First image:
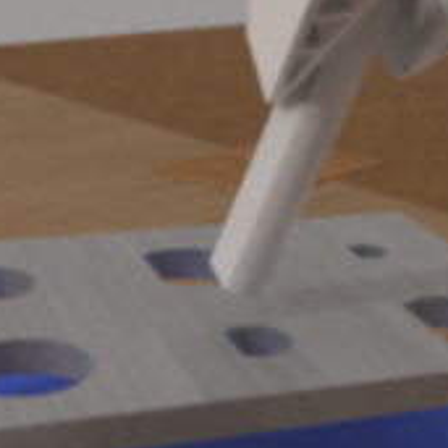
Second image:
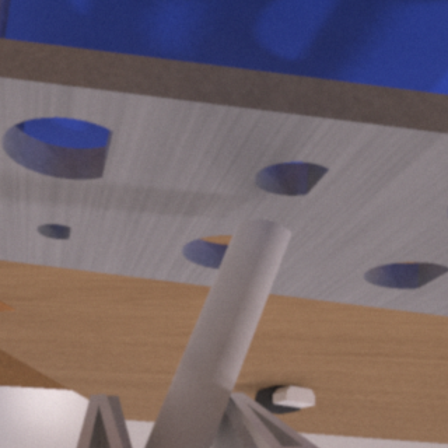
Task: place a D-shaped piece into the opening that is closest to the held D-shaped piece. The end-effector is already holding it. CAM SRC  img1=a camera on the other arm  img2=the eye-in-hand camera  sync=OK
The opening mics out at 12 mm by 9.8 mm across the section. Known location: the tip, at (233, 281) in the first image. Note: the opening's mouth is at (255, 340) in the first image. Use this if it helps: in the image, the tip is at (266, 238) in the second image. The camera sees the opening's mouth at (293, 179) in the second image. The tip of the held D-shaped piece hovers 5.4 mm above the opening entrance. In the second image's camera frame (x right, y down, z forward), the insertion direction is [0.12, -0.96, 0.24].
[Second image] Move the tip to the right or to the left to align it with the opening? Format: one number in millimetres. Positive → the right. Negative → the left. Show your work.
Tip at (266, 238), opening at (293, 179)
Gap along the axis ≈ 5.4 mm
Pushed straight in, it lands at (267, 208)
Its miss has a component of 24.8 px to the left
Scale that way ≈ 6.4 px/mm
Offset = 24.8 / 6.4 = 3.9 mm
So: 3.9
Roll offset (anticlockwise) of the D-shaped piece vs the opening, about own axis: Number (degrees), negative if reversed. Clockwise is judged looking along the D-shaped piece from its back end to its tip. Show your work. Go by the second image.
Across its tip, its midline runs from (243, 228) to (288, 247)
Matched to the opening, that would run from (243, 228) to (288, 247)
So it's rolled about 0°
So: 0
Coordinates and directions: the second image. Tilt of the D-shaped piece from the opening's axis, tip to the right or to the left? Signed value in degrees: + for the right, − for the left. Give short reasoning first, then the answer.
Tip at (266, 238)
30 mm back along its center line: (206, 388)
If it were straight, that would be at (256, 414)
The difference has a component of 48.5 px to the left
At about 6.59 px/mm, that's 48.5 / 6.59 = 7.4 mm
Its back end leans asin(7.4 / 30) = 14° that way, so its tip points to the right
So: 14
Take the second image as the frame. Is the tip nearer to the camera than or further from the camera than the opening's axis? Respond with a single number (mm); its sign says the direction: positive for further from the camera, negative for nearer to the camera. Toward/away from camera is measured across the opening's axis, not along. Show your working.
The second image: tip at (266, 238), opening at (293, 179)
The first image: tip at (233, 281), opening at (255, 340)
Let g be the gap along the axis, d the offset away from the second image's camera, and s the offset to the right in the second image
s ≈ -3.9 mm
In the second image it looks 9.7 mm out along the axis: 0.9 g + 0.43 d + 0.01 s = 9.7
In the first image it looks -3.8 mm across the axis (right is positive): -0.61 d - 0.79 s = -3.8
Solving: g = 5.4 mm, d = 11.3 mm
So: 11.3
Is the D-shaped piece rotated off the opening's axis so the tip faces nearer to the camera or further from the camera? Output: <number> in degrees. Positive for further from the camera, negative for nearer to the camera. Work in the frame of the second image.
16
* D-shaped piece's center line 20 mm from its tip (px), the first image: (283, 166)
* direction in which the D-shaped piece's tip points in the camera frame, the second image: [0.42, -0.81, 0.41]
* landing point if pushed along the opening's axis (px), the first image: (232, 313)
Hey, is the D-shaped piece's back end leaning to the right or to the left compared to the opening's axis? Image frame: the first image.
right
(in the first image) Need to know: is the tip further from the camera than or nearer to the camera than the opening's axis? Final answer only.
further
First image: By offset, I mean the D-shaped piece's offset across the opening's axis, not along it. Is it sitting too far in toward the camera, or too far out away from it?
Too far out away from it
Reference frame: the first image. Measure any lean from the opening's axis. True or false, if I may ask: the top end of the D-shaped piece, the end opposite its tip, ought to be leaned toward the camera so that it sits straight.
False
